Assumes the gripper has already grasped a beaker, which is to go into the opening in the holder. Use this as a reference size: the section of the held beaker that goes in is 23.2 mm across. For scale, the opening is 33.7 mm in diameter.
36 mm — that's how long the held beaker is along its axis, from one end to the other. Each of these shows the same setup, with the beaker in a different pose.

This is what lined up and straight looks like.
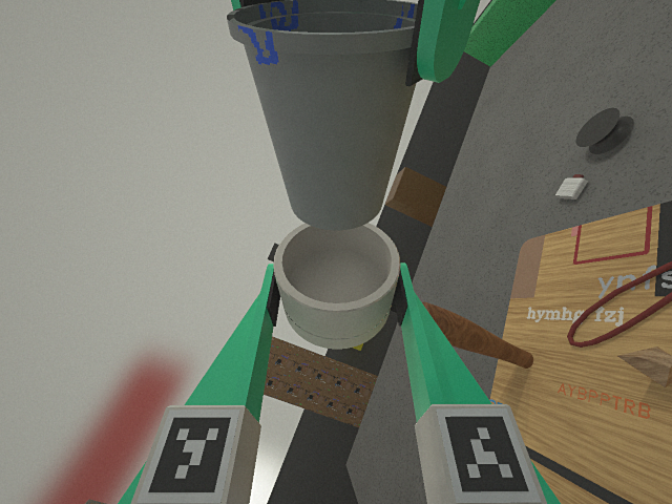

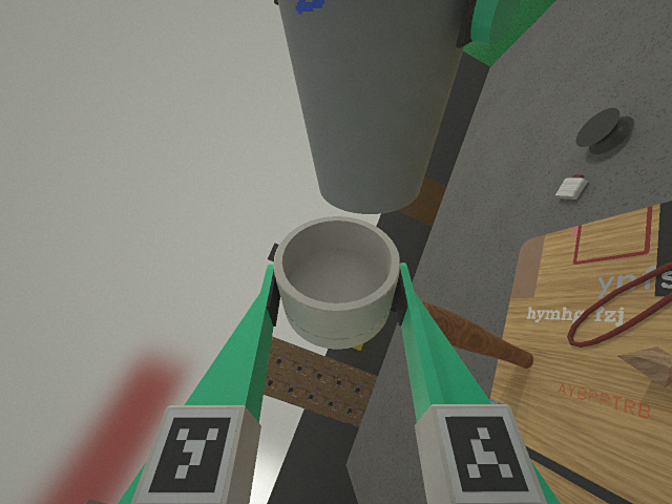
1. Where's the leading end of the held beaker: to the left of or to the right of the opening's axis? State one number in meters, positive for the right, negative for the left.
0.0077
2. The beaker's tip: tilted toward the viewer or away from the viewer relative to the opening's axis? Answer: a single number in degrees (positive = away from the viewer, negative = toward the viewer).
-4
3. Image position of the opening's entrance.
[336, 256]
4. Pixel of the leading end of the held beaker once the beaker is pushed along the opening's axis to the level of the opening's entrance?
[361, 261]
